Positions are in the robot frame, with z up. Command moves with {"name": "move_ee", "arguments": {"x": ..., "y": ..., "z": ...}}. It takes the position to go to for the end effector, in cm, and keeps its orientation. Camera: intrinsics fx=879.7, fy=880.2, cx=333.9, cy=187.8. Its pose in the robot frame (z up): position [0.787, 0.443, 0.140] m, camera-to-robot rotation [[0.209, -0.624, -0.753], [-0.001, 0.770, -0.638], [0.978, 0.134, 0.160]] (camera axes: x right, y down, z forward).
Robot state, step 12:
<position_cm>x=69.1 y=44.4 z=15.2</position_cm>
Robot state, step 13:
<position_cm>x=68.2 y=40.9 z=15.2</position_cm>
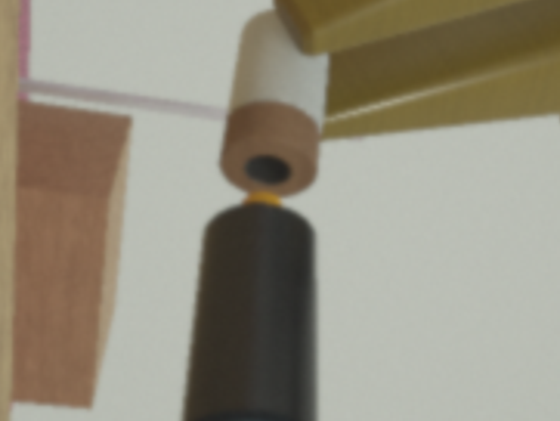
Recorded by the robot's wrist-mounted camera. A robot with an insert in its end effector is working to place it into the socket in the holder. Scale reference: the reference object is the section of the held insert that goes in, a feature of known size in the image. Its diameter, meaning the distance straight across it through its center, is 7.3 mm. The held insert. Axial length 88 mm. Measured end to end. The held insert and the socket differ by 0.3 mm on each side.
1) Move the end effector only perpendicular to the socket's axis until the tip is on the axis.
{"name": "move_ee", "arguments": {"x": 67.9, "y": 40.9, "z": 15.2}}
